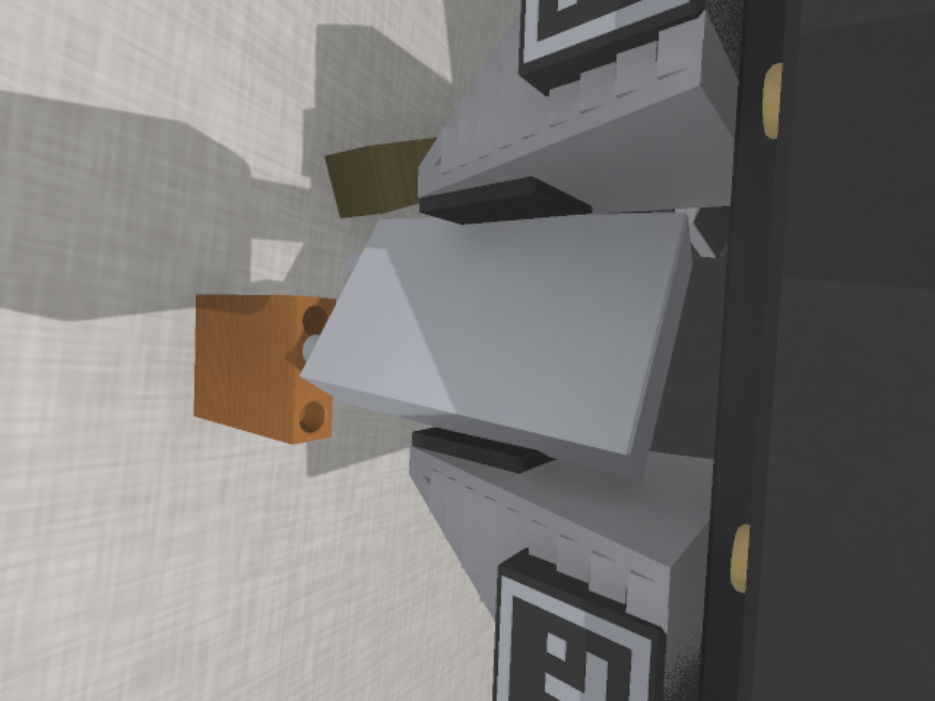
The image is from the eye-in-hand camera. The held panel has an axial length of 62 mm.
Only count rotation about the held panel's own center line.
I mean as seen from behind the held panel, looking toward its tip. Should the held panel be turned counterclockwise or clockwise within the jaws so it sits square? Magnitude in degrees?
29° counterclockwise

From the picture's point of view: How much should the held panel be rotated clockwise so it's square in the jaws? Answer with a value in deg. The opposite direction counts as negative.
-29

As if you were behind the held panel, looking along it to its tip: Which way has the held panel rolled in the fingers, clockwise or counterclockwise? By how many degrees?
29° clockwise
